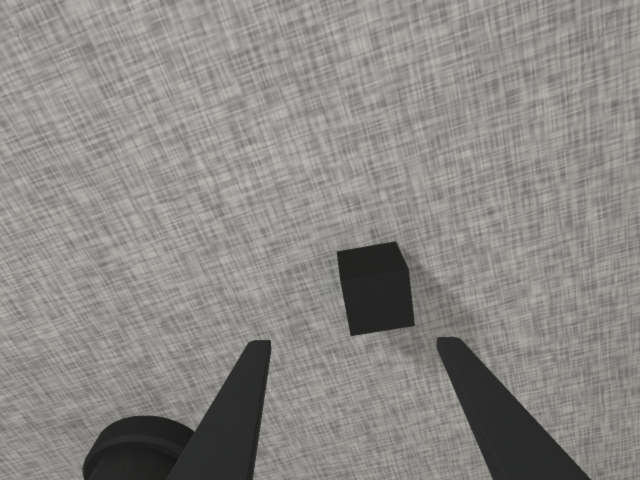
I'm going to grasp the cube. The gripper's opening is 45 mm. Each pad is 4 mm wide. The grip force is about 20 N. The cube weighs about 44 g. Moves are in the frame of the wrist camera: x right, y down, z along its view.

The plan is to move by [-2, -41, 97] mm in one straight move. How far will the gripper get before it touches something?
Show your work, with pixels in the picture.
Path of the gripper's tip: [354, 343] to [335, 214]
Height above the table: 135 mm to 30 mm
Nothing is in the way.
Answer: All the way

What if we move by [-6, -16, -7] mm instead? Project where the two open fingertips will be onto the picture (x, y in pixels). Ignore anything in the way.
[245, 290] and [423, 288]

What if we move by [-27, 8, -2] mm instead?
[169, 375] and [337, 372]

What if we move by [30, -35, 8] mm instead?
[378, 218] and [532, 216]
